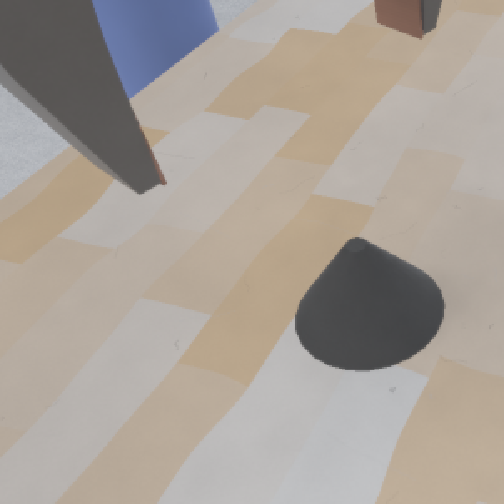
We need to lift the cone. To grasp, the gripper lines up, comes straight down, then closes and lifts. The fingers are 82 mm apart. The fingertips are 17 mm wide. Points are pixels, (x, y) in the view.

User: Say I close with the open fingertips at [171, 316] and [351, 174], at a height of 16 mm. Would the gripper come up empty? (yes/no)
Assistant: yes
